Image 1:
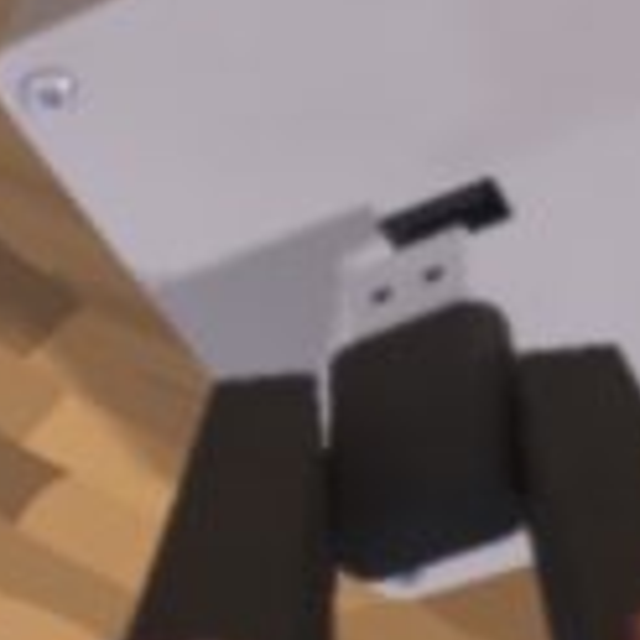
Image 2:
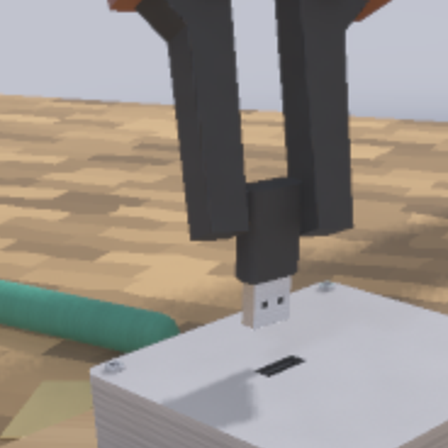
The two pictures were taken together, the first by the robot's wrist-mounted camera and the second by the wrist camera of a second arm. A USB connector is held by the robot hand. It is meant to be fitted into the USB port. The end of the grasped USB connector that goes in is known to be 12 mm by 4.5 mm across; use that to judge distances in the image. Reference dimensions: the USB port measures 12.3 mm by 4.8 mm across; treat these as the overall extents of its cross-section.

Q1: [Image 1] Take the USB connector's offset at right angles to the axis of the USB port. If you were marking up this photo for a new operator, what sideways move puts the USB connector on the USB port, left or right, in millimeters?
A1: Right, 3 mm
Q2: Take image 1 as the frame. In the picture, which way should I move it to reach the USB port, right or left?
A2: right
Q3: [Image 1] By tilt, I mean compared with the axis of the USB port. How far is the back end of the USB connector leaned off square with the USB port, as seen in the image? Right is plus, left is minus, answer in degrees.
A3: 4.6°
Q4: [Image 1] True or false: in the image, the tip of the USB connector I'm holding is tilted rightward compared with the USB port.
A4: False
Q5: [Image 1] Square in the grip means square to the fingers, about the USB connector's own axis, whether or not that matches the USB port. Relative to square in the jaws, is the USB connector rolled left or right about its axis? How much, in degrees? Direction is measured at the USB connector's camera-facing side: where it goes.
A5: 22.5 degrees left
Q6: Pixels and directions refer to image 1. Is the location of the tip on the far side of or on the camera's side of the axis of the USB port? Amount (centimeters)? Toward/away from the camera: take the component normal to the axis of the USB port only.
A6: 0.3 cm to the camera's side
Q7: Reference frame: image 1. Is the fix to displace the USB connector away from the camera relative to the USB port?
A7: Yes
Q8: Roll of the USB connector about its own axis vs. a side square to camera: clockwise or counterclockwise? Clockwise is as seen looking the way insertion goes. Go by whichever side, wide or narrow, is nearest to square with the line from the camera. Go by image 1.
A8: Counterclockwise
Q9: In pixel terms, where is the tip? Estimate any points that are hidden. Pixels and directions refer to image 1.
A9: (415, 263)
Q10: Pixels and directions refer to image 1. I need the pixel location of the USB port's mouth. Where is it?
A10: (445, 218)
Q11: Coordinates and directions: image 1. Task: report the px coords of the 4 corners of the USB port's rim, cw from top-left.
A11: (381, 222), (490, 180), (510, 215), (402, 256)
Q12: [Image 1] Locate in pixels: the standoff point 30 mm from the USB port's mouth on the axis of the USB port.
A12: (432, 421)
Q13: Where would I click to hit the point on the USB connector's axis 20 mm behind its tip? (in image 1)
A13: (422, 408)
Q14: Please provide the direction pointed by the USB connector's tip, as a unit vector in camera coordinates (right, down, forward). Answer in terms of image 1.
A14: [-0.02, -0.71, 0.70]
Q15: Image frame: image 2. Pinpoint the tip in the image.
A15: (265, 322)
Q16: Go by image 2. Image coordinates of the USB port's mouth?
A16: (280, 366)
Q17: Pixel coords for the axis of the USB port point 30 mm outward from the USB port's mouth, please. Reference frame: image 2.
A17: (274, 250)
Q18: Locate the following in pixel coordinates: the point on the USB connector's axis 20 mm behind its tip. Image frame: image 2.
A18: (268, 244)
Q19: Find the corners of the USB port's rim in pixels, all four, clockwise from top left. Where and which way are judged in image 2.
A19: (255, 371), (291, 356), (305, 360), (269, 376)
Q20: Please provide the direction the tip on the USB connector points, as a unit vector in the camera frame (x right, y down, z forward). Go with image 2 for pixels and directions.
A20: [-0.06, 0.94, 0.34]
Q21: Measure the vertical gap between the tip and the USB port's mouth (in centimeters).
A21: 1.1
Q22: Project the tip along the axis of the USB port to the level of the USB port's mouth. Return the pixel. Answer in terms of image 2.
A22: (267, 363)
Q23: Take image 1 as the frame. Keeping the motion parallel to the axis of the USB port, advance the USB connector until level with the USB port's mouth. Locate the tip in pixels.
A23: (421, 195)
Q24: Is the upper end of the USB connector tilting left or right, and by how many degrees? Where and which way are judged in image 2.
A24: Right, 4.7 degrees
